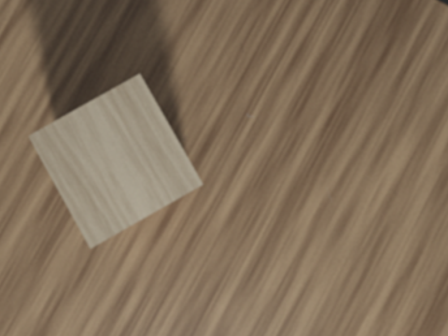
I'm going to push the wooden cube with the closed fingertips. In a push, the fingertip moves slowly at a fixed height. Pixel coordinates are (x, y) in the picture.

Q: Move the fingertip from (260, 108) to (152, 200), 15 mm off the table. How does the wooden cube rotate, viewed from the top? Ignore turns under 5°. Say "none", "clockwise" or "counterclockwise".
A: clockwise
